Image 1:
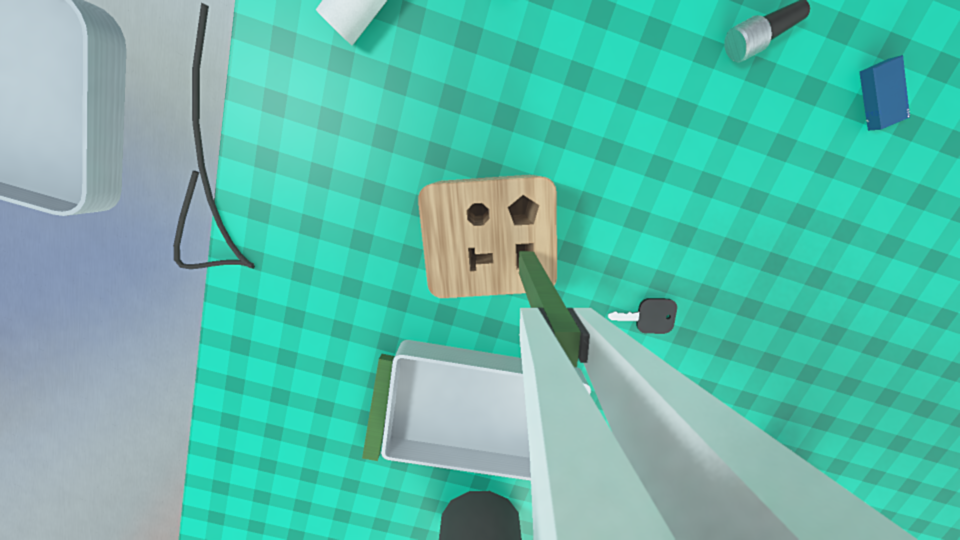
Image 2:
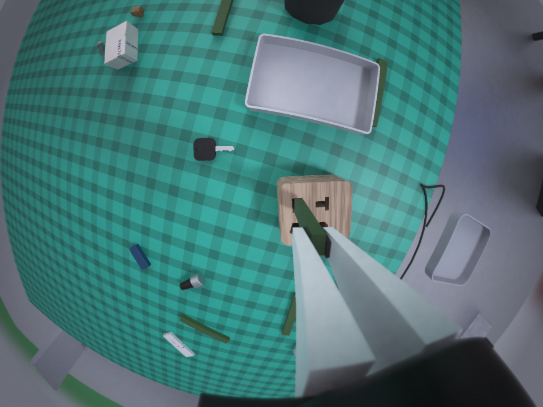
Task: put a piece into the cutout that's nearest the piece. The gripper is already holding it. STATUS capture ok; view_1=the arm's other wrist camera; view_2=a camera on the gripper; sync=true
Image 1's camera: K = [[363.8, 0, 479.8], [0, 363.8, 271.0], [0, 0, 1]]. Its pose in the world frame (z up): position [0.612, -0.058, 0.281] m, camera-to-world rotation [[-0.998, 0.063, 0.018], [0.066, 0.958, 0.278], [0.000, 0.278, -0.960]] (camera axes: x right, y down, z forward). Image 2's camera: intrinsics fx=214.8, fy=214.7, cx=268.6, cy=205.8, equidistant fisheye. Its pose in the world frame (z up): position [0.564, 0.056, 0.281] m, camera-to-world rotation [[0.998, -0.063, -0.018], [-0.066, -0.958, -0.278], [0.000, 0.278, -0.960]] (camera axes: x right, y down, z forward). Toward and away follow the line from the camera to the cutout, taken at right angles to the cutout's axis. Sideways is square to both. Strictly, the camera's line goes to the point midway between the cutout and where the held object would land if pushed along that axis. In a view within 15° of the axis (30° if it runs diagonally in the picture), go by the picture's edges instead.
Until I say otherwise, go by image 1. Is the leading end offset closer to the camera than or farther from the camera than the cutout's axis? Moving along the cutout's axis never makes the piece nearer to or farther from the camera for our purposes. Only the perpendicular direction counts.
Farther
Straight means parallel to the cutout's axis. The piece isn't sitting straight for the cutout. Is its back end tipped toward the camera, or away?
Away
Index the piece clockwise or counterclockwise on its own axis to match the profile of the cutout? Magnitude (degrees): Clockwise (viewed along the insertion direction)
Counterclockwise, 4°
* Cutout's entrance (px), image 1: (525, 256)
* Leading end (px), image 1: (526, 262)
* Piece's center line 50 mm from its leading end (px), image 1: (541, 296)
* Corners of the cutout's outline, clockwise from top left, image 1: (515, 244), (533, 243), (534, 267), (516, 268)
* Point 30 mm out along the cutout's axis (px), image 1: (532, 270)
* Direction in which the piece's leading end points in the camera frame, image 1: [-0.02, -0.32, 0.95]
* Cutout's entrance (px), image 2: (297, 205)
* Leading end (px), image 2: (298, 205)
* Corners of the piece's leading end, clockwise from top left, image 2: (294, 199), (303, 199), (302, 212), (294, 212)
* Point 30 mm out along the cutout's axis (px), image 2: (301, 215)
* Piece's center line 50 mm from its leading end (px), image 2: (306, 220)
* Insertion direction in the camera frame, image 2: [0.00, -0.28, 0.96]
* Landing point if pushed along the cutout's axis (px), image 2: (297, 203)
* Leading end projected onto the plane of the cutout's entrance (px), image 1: (524, 259)
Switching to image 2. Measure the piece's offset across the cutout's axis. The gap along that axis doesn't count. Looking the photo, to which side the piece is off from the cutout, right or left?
Right
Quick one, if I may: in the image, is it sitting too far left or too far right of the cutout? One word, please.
right
